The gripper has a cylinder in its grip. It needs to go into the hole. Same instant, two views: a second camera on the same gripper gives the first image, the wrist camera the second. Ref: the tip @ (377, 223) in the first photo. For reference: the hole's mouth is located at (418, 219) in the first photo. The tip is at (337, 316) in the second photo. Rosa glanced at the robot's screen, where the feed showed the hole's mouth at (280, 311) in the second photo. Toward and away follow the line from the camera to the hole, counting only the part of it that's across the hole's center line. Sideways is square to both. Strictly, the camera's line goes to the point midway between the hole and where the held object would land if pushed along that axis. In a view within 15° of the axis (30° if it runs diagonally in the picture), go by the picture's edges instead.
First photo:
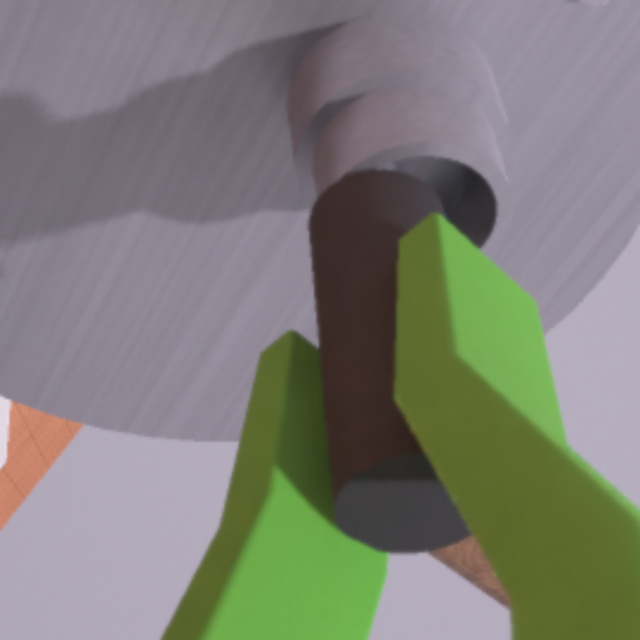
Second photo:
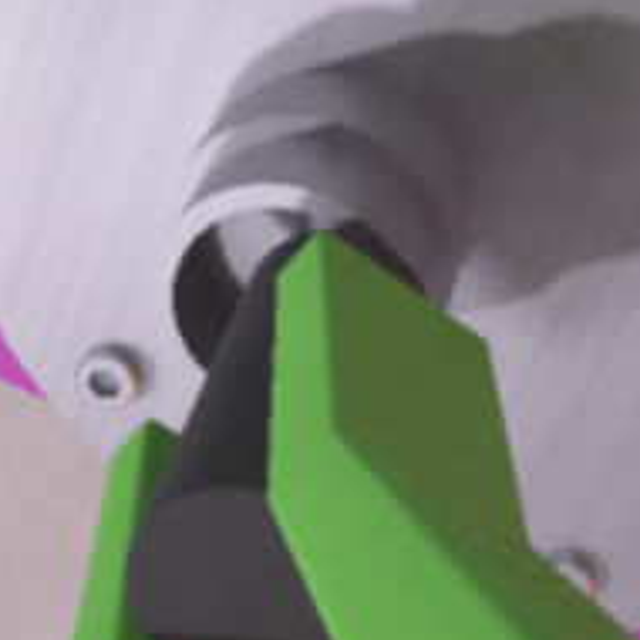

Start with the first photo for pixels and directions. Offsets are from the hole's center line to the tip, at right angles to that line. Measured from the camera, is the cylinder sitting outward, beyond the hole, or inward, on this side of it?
Inward

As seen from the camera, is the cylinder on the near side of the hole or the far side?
near

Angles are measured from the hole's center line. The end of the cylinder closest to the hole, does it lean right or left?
It leans right.

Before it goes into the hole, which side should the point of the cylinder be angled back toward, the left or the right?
It should be angled back toward the left.

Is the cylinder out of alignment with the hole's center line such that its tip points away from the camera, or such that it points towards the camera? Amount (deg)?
away, 1°

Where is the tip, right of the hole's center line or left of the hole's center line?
left

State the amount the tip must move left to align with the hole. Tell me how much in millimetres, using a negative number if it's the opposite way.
-4.7
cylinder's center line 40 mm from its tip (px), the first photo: (417, 505)
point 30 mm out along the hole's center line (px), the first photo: (463, 418)
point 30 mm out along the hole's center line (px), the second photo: (188, 498)
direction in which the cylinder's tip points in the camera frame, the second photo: [0.09, -0.51, 0.86]
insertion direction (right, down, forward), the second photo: [0.13, -0.50, 0.86]
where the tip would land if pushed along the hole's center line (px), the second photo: (338, 314)
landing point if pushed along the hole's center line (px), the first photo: (376, 220)

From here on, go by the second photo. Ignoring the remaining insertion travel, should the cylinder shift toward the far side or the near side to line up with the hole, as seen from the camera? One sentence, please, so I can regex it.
It should shift toward the far side.

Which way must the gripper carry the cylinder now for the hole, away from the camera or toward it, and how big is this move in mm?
Away from the camera, 2.0 mm.

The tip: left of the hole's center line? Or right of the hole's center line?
right
